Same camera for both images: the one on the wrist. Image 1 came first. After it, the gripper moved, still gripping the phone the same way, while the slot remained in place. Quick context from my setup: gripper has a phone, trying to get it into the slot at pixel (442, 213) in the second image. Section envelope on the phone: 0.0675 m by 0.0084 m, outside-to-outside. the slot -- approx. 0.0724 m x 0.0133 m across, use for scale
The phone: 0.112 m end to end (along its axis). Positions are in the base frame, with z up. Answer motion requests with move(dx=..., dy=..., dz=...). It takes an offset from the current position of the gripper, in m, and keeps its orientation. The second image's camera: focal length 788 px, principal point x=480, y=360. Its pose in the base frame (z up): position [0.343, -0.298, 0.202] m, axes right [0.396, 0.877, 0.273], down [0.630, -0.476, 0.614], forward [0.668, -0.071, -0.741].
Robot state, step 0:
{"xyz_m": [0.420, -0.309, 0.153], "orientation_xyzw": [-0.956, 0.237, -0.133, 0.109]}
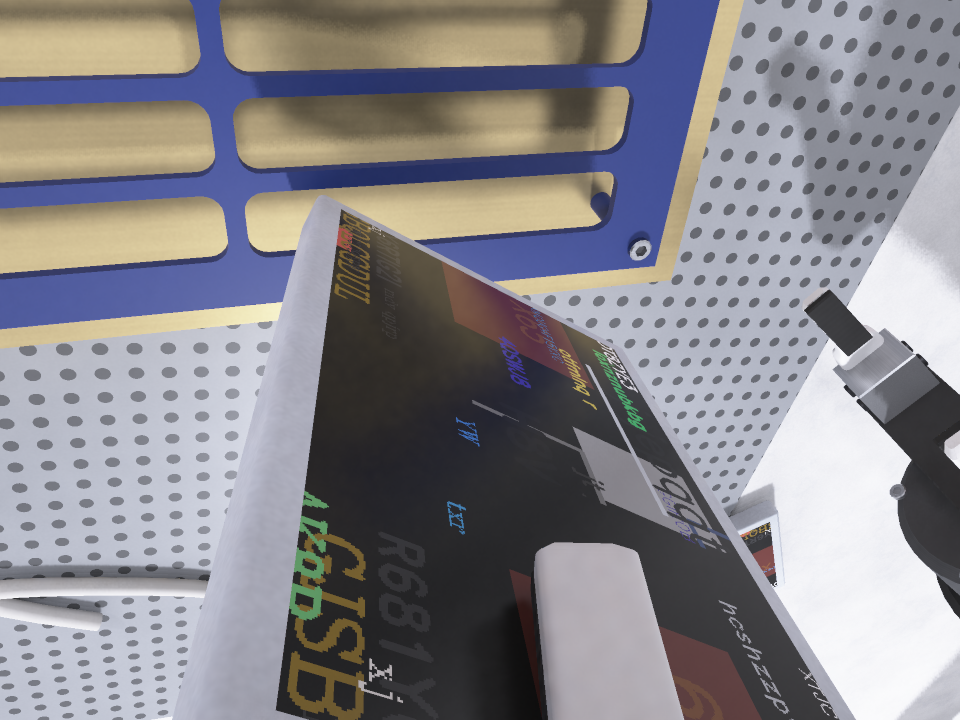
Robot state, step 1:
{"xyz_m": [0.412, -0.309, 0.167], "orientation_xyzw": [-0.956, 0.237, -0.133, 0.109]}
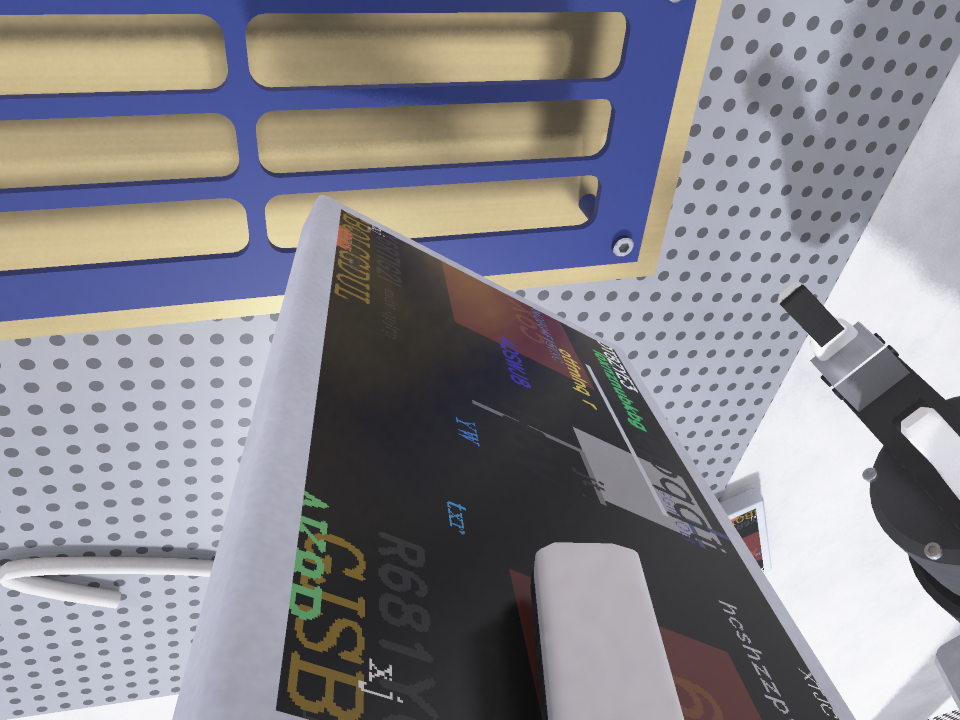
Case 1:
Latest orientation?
[-0.956, 0.237, -0.133, 0.109]
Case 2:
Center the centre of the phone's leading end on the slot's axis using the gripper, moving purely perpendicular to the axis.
move(dx=-0.004, dy=0.002, dz=0.000)
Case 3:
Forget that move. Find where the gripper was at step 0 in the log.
[0.420, -0.309, 0.153]
